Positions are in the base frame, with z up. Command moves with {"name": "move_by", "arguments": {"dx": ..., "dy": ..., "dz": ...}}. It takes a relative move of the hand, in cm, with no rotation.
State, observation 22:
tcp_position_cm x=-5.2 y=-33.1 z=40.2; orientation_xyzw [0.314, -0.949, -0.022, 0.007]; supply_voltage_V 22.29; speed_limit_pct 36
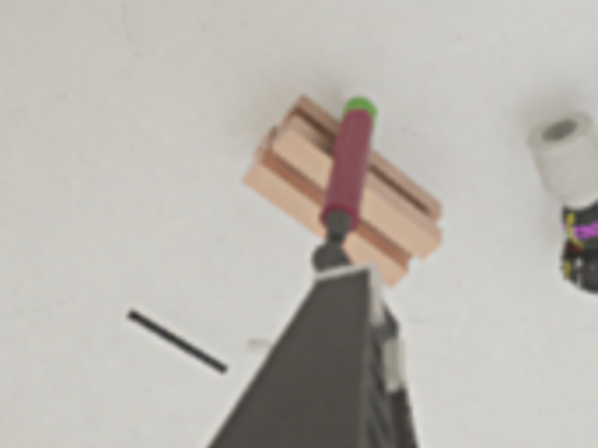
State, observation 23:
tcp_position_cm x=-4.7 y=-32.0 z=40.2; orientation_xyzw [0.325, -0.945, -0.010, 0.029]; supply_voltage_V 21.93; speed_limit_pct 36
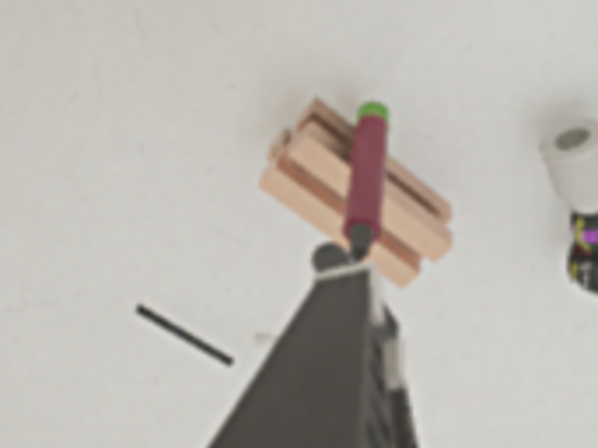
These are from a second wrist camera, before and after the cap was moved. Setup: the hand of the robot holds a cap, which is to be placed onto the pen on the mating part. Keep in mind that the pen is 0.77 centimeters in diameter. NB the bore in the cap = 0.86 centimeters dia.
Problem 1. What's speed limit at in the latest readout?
36%

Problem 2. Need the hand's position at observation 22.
x=-5.2 y=-33.1 z=40.2

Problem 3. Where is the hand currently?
x=-4.7 y=-32.0 z=40.2

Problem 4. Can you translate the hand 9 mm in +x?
{"name": "move_by", "arguments": {"dx": 0.9, "dy": 0.0, "dz": 0.0}}
